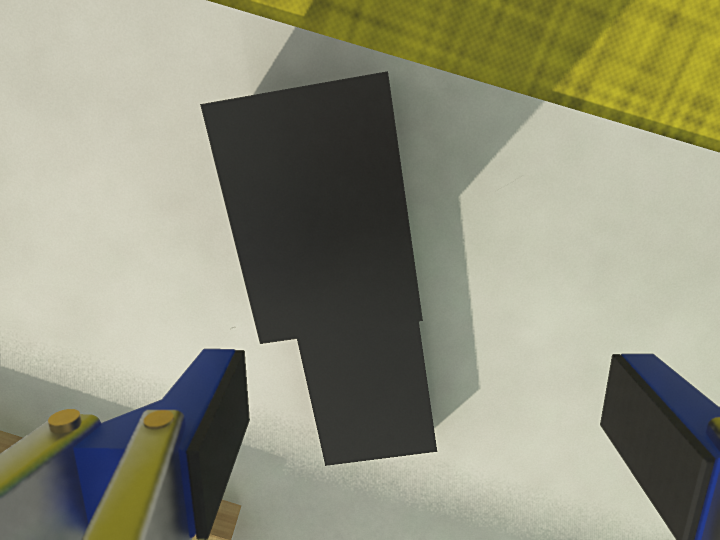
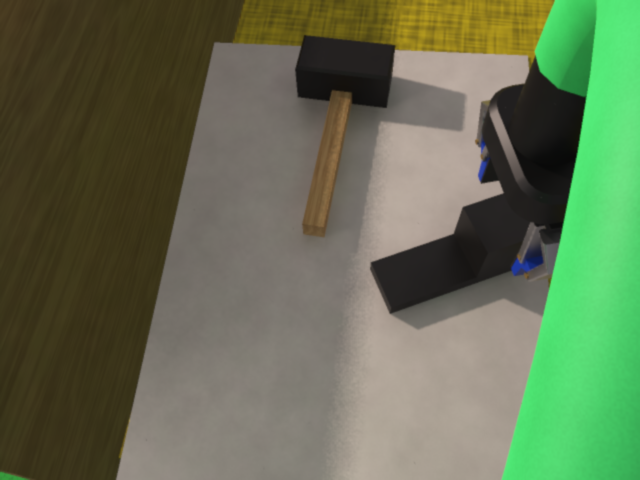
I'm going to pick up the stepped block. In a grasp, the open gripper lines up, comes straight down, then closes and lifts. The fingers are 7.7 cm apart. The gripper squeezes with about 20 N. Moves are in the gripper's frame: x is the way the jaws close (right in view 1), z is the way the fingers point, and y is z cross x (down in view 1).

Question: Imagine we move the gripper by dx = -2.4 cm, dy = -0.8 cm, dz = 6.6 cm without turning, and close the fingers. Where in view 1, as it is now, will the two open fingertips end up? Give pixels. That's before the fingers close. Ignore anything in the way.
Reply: [215, 256] and [451, 258]

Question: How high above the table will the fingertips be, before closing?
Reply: 4.9 cm

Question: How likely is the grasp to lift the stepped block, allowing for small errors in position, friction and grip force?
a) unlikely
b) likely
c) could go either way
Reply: b
